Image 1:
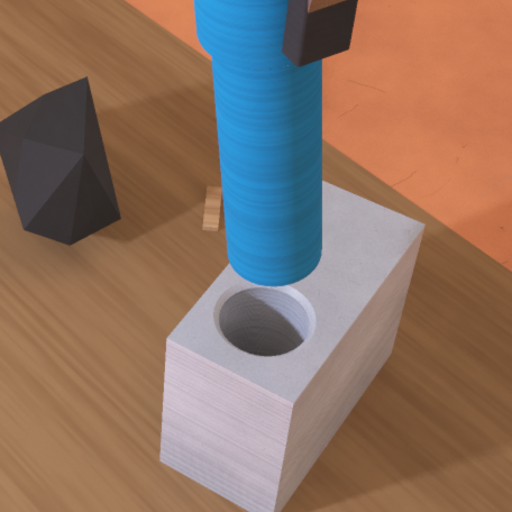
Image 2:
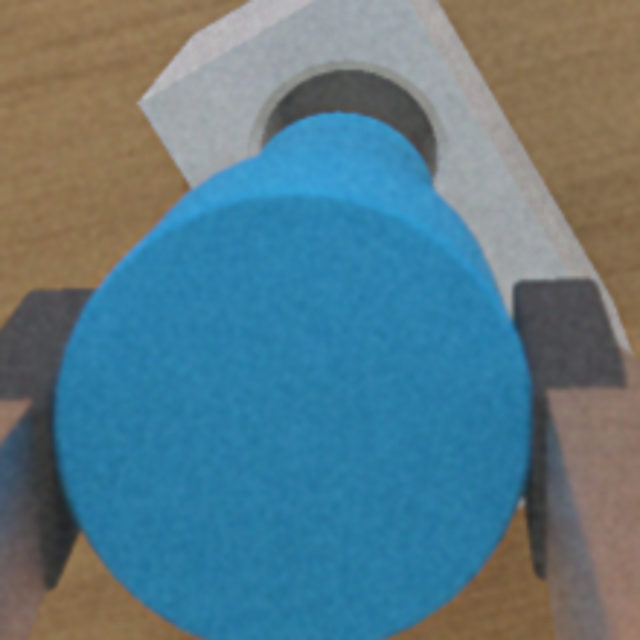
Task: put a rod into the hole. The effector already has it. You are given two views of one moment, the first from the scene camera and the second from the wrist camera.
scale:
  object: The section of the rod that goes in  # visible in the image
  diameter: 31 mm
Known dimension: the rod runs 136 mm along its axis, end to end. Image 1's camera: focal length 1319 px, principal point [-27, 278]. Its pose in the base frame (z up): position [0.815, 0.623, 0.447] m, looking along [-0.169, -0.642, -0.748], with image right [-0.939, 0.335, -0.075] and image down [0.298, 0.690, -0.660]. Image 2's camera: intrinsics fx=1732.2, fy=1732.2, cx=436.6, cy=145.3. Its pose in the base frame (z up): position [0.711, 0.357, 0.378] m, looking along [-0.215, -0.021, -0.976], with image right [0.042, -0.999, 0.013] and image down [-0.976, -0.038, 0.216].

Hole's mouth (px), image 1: [264, 317]
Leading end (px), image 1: [274, 250]
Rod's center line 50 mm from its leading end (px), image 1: [270, 146]
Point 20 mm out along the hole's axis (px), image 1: [269, 280]
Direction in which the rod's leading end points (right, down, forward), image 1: [0.20, 0.62, 0.76]
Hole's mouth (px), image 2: [348, 160]
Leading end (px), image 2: [339, 210]
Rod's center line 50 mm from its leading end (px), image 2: [329, 259]
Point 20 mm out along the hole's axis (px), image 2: [343, 187]
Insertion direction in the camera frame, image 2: [-0.01, -0.22, 0.98]
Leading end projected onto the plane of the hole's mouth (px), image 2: [347, 160]
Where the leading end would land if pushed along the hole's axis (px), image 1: [264, 317]
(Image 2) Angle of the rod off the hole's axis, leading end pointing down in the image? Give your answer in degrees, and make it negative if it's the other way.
7
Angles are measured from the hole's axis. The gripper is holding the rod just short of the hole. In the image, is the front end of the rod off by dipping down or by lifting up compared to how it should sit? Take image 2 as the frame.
down
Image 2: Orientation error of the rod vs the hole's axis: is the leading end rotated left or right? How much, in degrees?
Left, 1°
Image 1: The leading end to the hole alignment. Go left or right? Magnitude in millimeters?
Left, 0.1 mm
